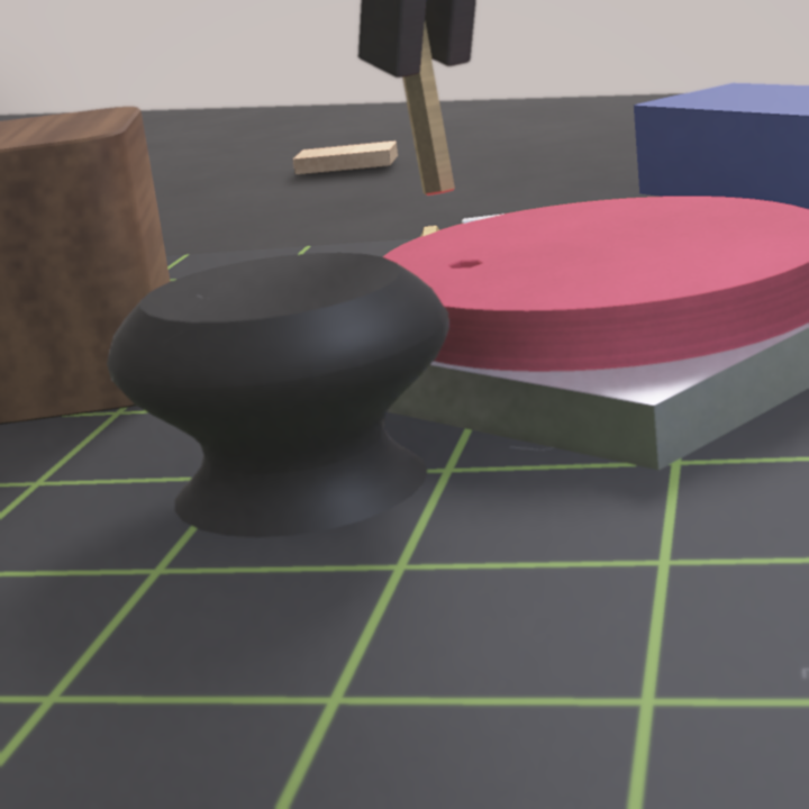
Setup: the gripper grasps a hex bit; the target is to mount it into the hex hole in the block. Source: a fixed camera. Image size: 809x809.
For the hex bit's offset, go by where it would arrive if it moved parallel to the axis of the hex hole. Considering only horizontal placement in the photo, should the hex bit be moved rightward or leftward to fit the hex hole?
It should be moved rightward.
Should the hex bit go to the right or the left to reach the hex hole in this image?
The right
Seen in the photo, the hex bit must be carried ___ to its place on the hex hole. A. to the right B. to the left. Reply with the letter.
A
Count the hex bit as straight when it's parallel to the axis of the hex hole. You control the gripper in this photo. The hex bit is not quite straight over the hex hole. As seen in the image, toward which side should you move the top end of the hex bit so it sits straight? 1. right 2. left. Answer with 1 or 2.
1
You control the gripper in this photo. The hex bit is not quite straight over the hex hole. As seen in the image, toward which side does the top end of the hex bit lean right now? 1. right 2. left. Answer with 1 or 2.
2
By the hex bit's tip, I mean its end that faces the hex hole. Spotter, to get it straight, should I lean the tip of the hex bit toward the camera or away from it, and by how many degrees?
Away from the camera, 6°
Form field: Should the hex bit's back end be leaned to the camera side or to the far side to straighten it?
The back end should be leaned 6° to the camera side.
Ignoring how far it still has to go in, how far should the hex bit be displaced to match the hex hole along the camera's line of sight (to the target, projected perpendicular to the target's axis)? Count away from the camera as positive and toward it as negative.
+1.7 mm
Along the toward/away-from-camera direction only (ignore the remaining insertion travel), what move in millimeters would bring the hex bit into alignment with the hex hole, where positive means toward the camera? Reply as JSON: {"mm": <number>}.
{"mm": -1.7}
